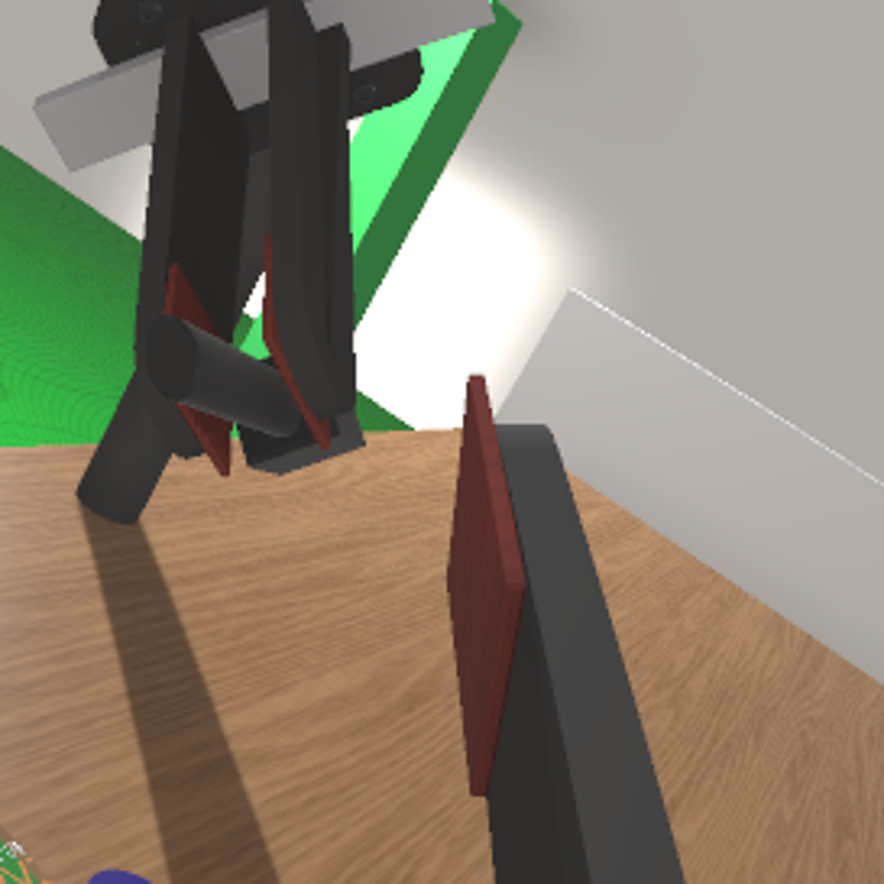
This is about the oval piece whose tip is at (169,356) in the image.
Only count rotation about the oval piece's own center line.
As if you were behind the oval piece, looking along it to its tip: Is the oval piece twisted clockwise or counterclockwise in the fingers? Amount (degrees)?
3.5° clockwise
